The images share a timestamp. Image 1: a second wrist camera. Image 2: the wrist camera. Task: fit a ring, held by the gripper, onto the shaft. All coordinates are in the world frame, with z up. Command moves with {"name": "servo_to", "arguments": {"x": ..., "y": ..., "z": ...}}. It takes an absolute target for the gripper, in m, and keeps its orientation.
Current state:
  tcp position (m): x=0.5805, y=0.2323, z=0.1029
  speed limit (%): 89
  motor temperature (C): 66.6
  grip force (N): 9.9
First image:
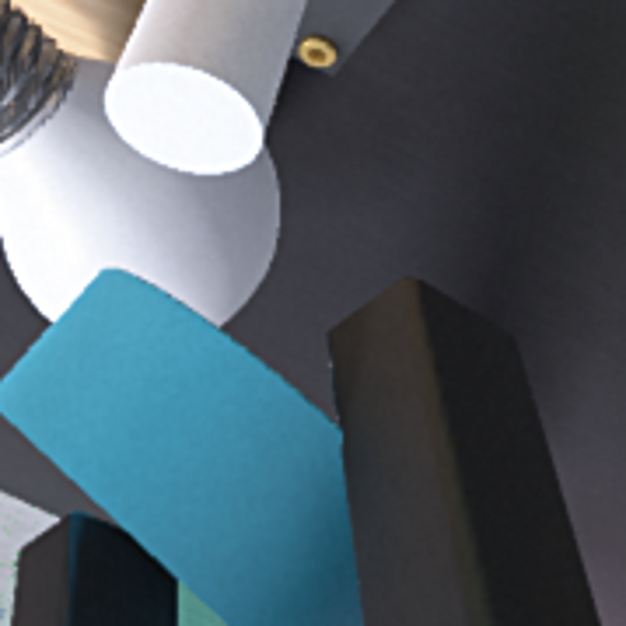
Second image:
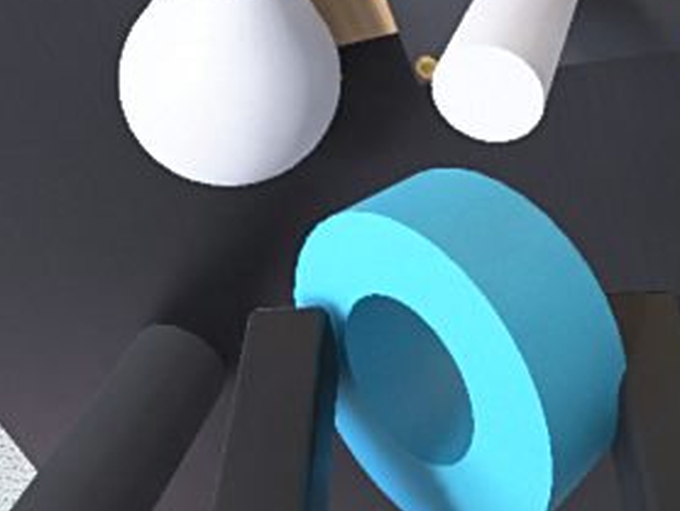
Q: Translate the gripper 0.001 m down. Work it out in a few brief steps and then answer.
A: Now at x=0.5805, y=0.2323, z=0.1029
Move by x=0.0000, y=0.0000, z=-0.0010
x: 0.5805 + 0.0000 = 0.5805
y: 0.2323 + 0.0000 = 0.2323
z: 0.1029 - 0.0010 = 0.1019
Answer: {"name": "servo_to", "arguments": {"x": 0.5805, "y": 0.2323, "z": 0.1019}}
